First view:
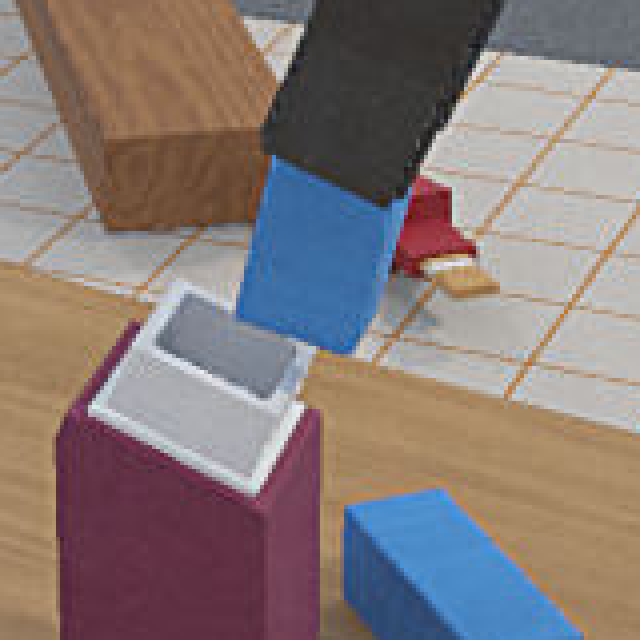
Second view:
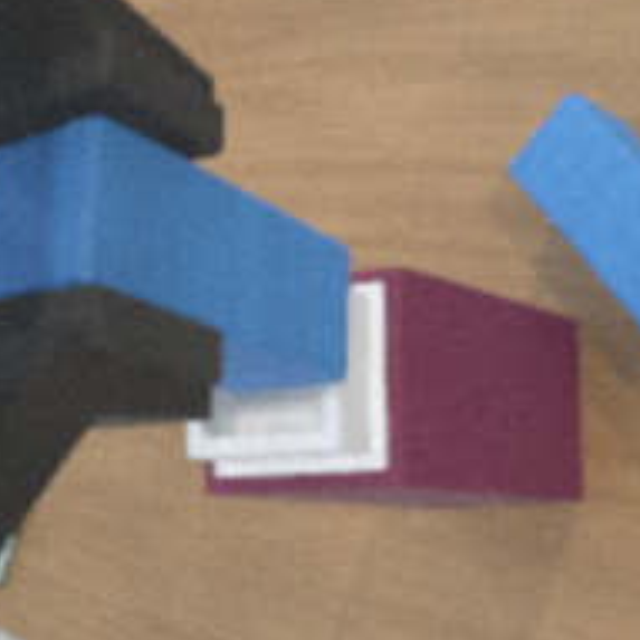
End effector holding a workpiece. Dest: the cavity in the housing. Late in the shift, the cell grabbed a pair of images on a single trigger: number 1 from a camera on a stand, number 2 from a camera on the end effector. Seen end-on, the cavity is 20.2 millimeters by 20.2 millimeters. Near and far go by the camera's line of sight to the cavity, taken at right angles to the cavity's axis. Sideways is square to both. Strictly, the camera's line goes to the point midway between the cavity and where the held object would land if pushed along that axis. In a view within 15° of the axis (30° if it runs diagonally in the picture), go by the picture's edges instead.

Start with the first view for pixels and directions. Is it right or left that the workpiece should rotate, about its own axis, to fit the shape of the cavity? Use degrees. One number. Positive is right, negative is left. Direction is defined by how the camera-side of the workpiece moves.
0
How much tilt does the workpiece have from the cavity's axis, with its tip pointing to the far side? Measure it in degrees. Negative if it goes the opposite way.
-4
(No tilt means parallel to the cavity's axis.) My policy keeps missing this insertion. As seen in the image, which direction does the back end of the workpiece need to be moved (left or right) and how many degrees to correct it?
Right, 9 degrees
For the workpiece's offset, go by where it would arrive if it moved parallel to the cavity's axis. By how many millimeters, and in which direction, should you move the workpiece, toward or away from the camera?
4 mm toward the camera
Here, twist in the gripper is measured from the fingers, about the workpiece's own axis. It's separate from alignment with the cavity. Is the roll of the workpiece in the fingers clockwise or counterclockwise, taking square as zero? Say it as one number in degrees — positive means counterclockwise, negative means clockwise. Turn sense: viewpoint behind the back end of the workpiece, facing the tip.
0
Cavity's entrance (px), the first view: [226, 345]
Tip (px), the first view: [304, 317]
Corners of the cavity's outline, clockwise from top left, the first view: [187, 290], [301, 345], [268, 402], [150, 344]
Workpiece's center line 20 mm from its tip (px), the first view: [334, 205]
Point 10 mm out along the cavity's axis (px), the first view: [249, 295]
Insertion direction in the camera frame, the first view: [-0.27, 0.82, 0.50]
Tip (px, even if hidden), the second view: [292, 322]
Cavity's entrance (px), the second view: [260, 368]
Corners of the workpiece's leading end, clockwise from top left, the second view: [243, 272], [347, 253], [345, 376], [239, 389]
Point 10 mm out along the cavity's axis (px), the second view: [229, 357]
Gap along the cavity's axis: 8 mm
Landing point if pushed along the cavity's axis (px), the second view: [315, 332]
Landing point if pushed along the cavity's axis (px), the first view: [286, 357]
